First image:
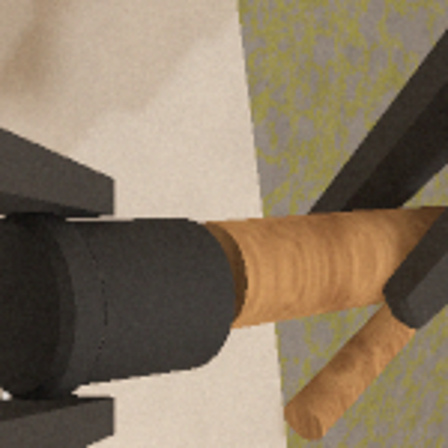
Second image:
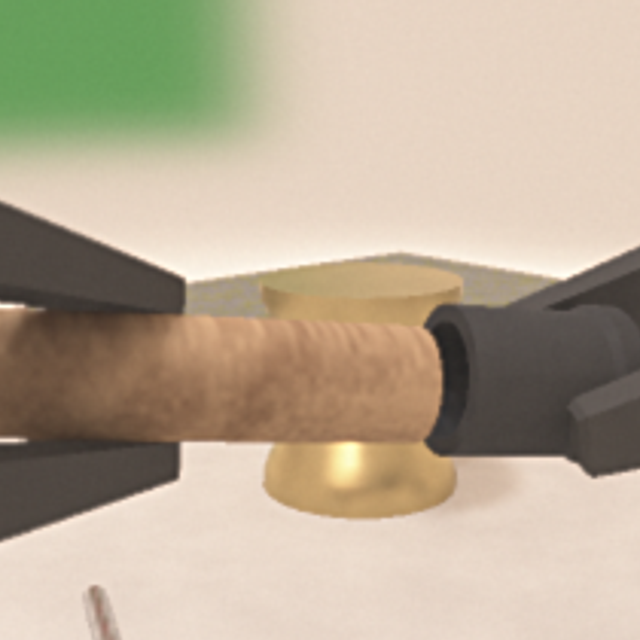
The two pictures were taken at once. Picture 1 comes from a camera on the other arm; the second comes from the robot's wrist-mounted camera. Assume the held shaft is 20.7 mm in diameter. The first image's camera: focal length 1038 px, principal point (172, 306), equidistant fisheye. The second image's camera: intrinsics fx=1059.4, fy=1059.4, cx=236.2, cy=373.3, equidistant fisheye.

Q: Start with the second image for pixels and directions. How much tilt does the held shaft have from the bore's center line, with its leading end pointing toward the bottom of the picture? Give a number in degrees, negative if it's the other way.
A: 0
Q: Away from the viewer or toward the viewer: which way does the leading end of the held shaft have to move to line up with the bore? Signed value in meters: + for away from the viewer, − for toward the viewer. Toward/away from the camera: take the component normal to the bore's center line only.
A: 0.002
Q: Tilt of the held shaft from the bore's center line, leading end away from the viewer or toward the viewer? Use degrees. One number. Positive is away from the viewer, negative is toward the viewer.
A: 2
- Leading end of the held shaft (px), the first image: (208, 277)
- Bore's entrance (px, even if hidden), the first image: (181, 293)
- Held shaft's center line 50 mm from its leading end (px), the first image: (374, 256)
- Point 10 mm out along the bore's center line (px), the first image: (220, 290)
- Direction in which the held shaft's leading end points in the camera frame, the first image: [-0.76, 0.11, -0.65]
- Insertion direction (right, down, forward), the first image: [-0.75, 0.07, -0.66]
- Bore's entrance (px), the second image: (442, 379)
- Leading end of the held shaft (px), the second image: (414, 384)
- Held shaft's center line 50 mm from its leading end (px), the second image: (132, 377)
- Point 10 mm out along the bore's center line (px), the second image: (391, 378)
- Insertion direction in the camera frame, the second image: [0.97, 0.03, 0.25]
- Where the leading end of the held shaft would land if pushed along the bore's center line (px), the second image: (448, 386)
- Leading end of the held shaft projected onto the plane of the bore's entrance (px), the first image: (181, 279)
